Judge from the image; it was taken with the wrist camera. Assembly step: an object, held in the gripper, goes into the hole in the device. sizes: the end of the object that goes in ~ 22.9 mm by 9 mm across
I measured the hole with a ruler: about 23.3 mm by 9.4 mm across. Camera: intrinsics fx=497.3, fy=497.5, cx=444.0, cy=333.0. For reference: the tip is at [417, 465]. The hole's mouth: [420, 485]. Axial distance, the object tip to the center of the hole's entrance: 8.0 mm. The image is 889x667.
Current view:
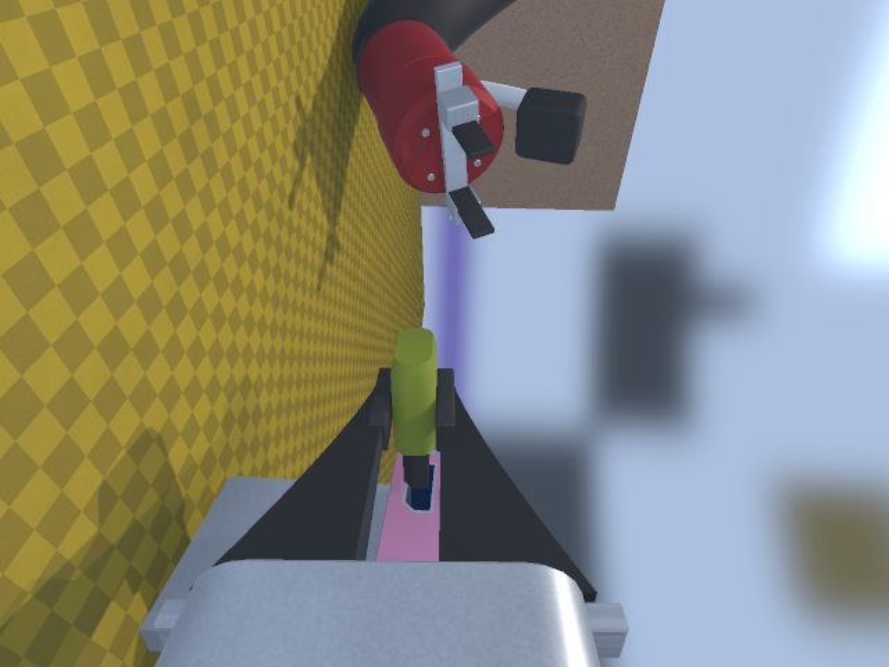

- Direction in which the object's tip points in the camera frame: [-0.01, 0.87, 0.49]
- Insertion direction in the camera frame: [-0.01, 0.87, 0.49]
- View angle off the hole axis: 44 deg
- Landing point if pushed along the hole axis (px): [417, 481]

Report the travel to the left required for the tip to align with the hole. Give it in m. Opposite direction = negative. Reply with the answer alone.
-0.001

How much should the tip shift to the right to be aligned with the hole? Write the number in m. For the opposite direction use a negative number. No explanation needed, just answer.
0.001

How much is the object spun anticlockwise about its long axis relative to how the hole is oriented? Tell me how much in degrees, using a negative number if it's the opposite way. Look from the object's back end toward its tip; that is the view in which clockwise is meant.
3

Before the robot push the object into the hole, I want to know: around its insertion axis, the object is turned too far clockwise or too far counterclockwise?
Too far counterclockwise

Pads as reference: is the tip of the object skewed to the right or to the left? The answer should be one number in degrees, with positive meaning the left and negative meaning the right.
0
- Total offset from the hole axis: 0.003 m
